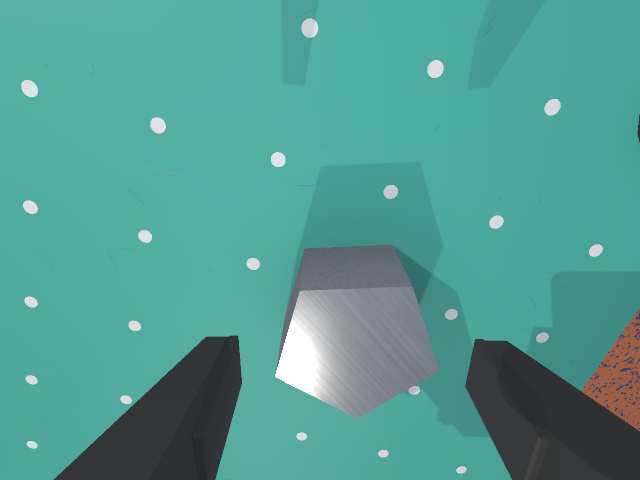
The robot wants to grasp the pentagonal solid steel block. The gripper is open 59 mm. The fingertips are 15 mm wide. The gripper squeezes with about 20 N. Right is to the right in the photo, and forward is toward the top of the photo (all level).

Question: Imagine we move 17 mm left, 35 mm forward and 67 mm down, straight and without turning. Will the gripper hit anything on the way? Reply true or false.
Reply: false

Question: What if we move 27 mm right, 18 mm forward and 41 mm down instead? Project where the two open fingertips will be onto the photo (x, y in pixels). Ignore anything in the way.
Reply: (340, 237) and (511, 240)

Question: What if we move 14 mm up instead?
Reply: (227, 402) and (493, 406)
